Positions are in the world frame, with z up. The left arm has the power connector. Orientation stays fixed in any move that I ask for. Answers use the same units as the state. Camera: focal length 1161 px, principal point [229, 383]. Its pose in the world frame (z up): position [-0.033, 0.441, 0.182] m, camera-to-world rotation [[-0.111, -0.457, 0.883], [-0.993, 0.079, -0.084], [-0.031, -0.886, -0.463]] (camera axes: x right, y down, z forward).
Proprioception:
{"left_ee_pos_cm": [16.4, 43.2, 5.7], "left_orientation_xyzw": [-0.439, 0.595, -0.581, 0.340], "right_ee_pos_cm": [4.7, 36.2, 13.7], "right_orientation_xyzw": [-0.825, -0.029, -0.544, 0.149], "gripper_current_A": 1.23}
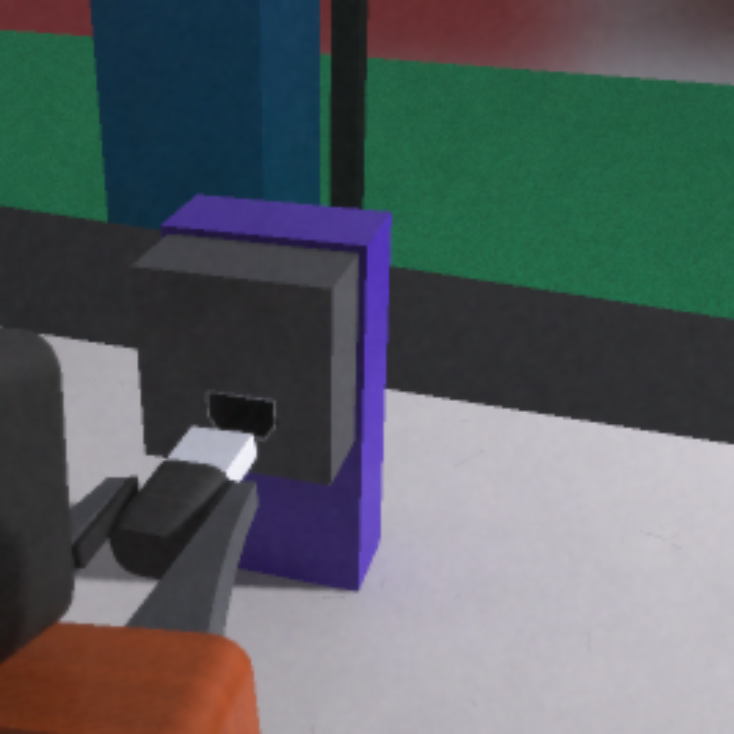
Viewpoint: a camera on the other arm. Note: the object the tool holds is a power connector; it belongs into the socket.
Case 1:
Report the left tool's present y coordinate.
43.2
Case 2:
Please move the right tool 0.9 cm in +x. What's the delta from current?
[0.9, 0.0, 0.0]
